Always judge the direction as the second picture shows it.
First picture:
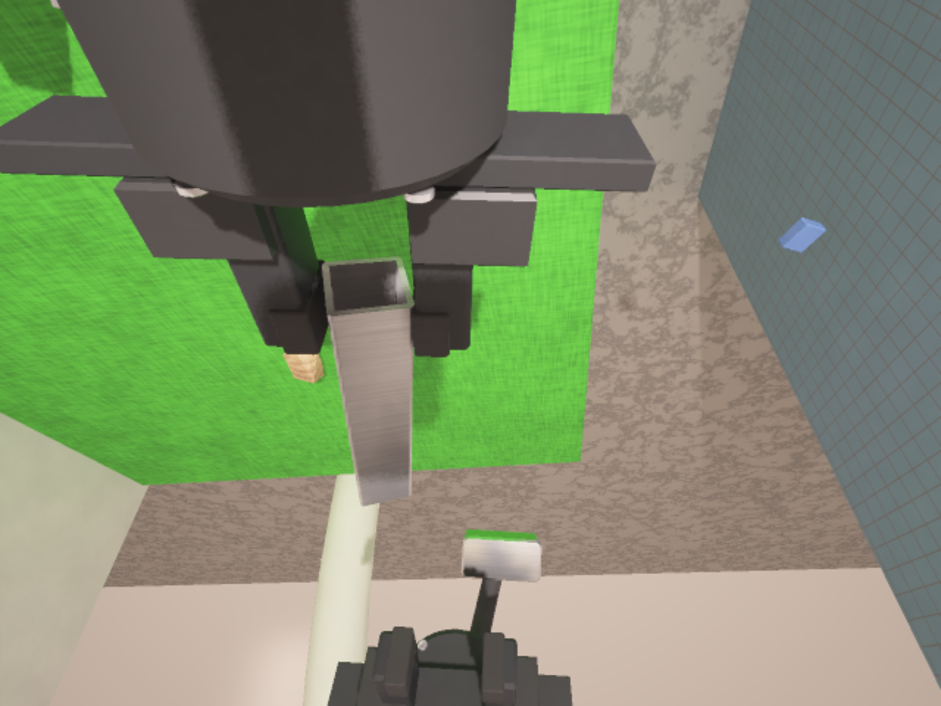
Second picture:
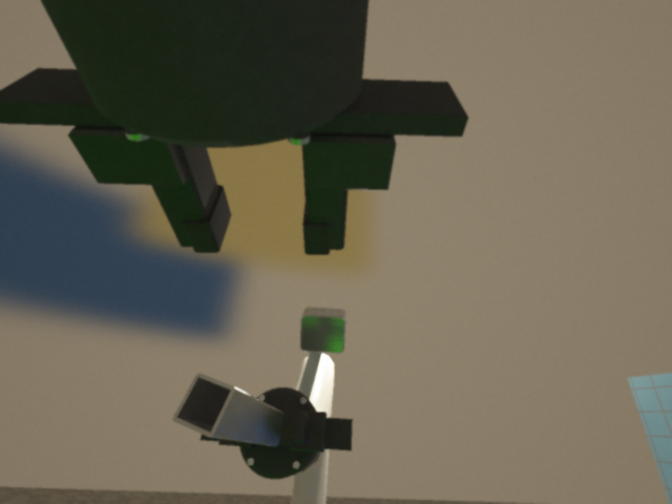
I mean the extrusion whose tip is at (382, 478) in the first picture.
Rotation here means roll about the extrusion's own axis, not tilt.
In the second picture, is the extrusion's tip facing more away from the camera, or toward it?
Toward

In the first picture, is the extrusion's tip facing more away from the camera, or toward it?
Away

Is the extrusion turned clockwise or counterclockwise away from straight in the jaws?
Clockwise
